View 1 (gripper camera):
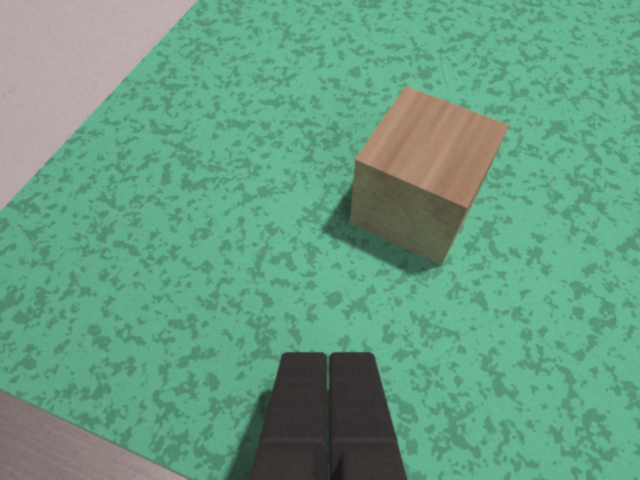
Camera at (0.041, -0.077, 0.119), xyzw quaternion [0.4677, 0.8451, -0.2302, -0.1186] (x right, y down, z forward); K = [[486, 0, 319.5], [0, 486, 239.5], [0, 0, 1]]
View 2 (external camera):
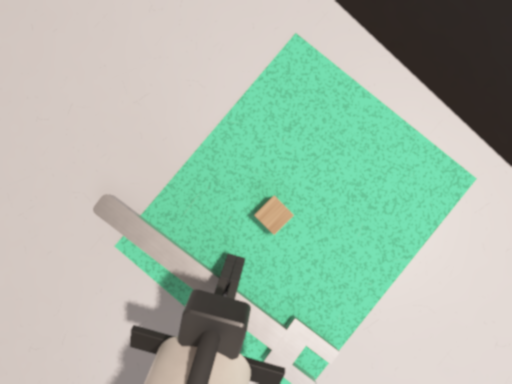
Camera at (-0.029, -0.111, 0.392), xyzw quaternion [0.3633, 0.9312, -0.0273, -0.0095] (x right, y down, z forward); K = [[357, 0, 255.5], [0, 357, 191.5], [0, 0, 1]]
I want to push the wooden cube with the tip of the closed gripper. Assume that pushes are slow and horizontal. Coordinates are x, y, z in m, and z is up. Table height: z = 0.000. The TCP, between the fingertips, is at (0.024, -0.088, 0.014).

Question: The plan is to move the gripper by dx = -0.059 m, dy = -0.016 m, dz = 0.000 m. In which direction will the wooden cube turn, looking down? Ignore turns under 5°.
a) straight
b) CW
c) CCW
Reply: b

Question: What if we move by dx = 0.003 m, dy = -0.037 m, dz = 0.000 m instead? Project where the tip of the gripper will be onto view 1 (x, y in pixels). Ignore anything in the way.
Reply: (181, 326)

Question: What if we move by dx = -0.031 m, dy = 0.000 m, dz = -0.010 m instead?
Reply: (393, 304)
